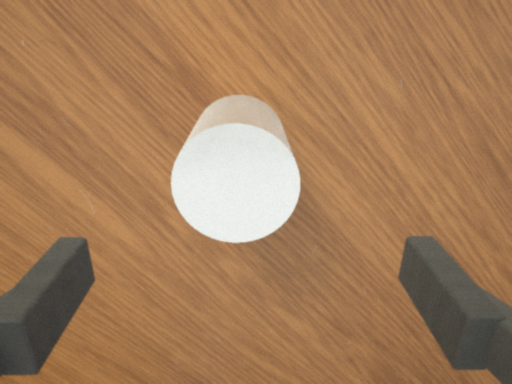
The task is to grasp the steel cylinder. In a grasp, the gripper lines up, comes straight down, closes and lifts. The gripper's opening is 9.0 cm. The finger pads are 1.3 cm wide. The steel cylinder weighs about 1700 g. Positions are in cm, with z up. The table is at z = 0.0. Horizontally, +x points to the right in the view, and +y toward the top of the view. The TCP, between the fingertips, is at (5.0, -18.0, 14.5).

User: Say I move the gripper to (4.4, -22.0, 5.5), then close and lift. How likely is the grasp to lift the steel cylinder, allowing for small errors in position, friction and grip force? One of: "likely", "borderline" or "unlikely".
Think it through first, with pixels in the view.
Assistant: Open fingertips: (158, 228) and (318, 228)
Their height above the table: 5.5 cm
Way in: clear.
The fingers overlap it by 2.4 cm from their tips.
They only catch its edge, so the first finger pushes it aside.
Answer: unlikely

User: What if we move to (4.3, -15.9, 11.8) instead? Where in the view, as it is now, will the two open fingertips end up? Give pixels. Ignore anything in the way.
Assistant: (92, 160) and (359, 160)

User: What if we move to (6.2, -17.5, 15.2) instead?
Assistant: (123, 259) and (456, 257)

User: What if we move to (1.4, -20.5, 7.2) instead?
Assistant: (86, 219) and (267, 218)

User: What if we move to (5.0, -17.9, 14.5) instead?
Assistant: (91, 258) and (401, 256)

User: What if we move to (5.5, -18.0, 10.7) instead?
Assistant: (144, 203) and (377, 202)
